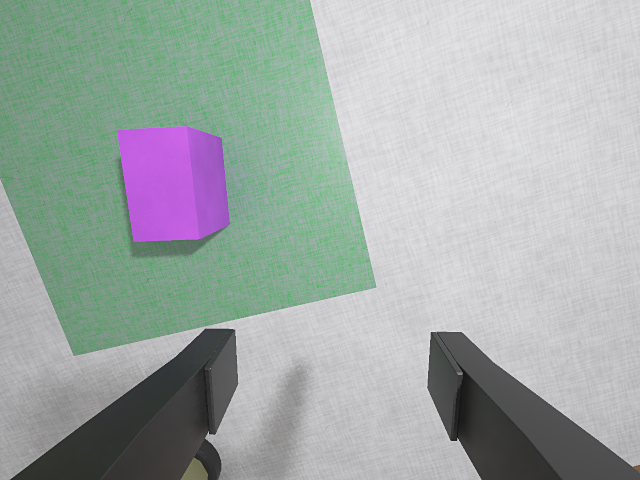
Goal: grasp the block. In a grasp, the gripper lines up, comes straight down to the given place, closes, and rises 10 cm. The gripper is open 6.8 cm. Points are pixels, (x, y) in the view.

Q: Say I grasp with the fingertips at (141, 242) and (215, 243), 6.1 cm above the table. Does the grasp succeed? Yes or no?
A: Yes
